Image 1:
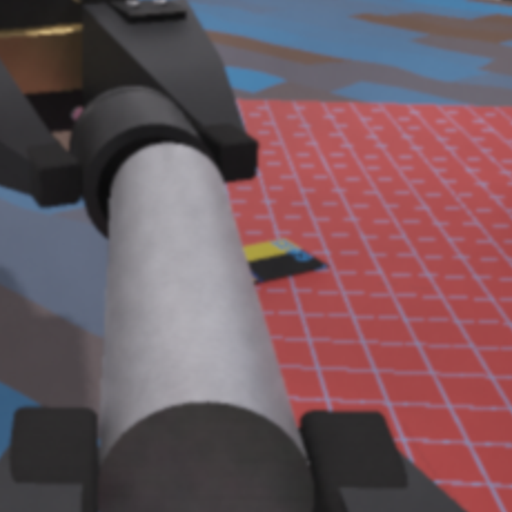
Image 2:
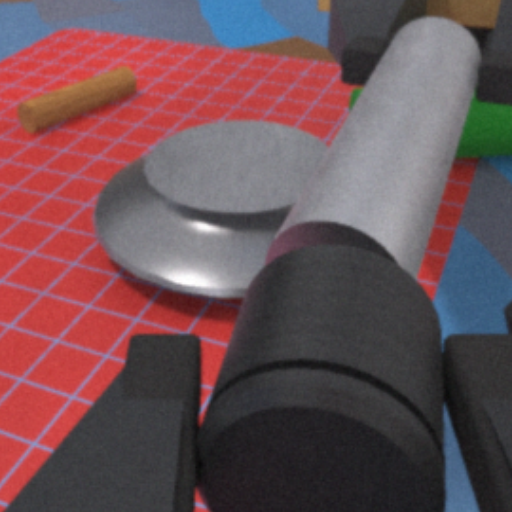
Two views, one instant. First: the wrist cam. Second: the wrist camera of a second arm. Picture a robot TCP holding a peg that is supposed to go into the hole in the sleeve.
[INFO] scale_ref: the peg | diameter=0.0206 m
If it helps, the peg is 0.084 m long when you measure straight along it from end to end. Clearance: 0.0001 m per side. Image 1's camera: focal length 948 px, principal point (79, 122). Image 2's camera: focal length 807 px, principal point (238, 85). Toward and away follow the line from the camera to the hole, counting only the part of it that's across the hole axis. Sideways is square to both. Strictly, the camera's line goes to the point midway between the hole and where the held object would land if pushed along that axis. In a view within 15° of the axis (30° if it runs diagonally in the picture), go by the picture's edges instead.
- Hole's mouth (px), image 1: (151, 189)
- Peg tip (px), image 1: (168, 198)
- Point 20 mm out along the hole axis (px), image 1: (174, 234)
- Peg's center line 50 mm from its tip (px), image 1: (184, 330)
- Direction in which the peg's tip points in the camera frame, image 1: [0.05, -0.26, 0.96]
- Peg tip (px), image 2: (334, 284)
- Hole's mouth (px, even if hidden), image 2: (338, 330)
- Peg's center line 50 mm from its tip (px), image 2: (404, 125)
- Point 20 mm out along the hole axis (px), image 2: (351, 246)
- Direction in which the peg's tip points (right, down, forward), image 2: [-0.37, 0.40, -0.84]
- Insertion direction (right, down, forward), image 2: [-0.21, 0.37, -0.91]
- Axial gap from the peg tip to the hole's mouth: 8 mm
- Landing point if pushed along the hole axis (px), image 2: (328, 320)
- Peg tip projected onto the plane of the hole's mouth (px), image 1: (159, 182)

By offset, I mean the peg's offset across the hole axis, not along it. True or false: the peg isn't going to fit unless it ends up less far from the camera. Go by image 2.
False

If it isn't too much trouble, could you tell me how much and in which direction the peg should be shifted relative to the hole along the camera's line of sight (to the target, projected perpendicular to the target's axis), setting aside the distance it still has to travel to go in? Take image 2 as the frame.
1 mm away from the camera

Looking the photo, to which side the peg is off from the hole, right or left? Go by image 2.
Left

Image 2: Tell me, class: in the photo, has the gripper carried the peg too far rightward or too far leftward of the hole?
It has carried it too far leftward.

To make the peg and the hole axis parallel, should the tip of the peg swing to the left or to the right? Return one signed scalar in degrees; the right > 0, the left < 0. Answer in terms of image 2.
9

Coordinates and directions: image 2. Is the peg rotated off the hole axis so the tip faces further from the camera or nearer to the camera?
Further

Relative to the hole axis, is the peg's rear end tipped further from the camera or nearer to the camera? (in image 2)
Nearer
